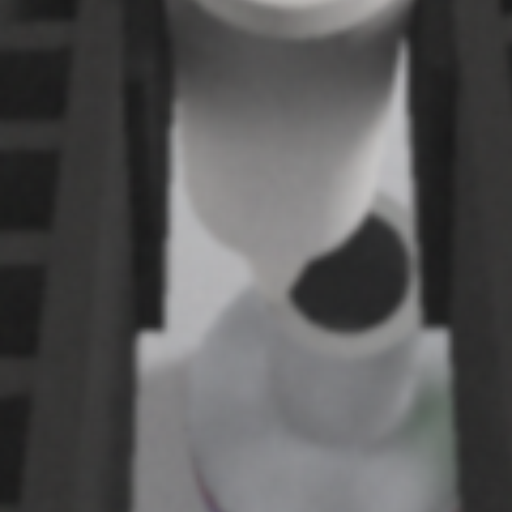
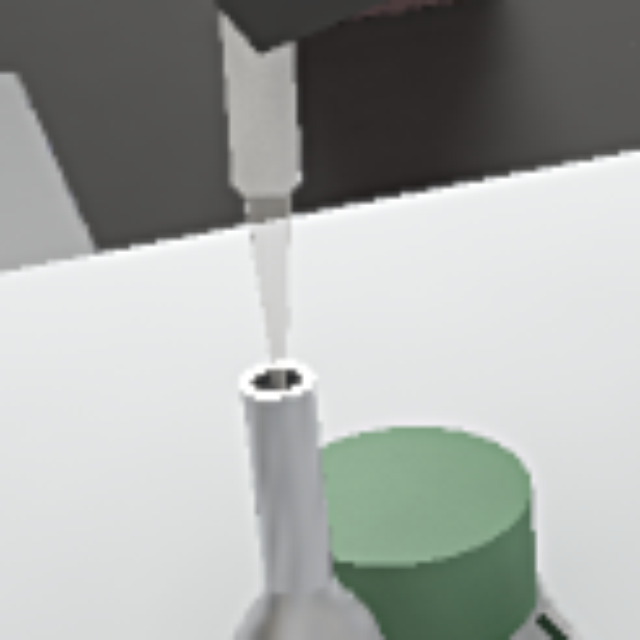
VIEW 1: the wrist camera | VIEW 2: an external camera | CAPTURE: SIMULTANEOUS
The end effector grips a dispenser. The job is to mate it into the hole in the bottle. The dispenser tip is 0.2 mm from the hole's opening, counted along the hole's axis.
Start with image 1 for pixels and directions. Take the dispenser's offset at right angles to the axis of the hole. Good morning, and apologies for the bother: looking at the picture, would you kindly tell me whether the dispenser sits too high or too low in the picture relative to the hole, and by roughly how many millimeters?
Too low, by 1.6 mm

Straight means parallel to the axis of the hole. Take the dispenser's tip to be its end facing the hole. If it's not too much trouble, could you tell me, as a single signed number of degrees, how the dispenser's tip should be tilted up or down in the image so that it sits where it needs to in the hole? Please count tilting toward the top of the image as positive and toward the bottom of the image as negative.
-2°

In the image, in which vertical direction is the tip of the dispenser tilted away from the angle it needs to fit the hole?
Up

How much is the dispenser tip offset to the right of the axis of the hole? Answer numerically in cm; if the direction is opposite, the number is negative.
-0.50

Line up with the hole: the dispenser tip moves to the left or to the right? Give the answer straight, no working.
Right

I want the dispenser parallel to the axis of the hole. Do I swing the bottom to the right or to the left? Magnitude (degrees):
1 deg right

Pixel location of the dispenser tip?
(273, 292)

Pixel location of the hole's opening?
(347, 270)

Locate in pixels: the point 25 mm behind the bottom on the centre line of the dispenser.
(277, 217)

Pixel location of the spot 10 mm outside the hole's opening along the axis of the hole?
(349, 236)

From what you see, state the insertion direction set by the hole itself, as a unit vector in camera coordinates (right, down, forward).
[0.03, 0.32, 0.95]

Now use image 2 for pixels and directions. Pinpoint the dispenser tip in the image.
(280, 394)

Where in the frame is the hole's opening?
(277, 380)

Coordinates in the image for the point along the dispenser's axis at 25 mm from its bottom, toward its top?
(271, 256)

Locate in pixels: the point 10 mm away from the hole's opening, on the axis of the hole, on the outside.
(271, 326)

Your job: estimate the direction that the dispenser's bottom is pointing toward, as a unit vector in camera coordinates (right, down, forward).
[0.02, 0.89, 0.45]

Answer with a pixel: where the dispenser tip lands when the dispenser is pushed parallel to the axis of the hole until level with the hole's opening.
(280, 395)

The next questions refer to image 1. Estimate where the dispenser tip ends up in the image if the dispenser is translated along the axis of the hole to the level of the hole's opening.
(273, 293)
